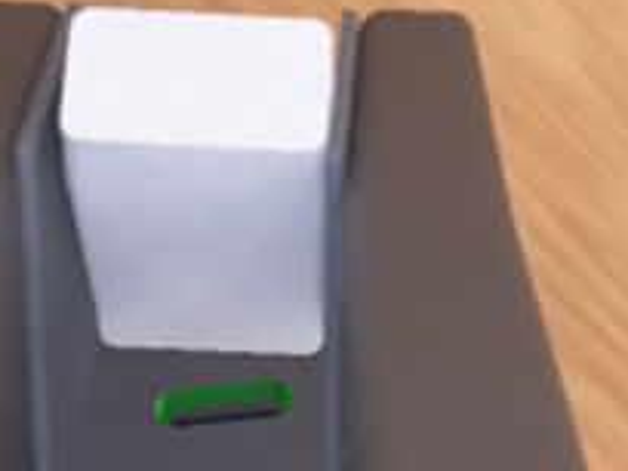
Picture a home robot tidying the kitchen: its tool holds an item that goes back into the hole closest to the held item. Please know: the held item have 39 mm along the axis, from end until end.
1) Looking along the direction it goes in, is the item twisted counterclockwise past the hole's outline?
No.
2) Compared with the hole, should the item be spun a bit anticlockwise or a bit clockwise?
anticlockwise
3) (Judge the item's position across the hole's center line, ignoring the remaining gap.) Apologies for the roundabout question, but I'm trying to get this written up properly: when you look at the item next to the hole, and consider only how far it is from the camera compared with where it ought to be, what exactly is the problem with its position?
It's too far from the camera
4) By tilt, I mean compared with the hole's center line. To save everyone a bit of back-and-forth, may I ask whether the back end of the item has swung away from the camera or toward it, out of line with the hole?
Toward
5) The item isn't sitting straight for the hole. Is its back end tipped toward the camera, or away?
Toward
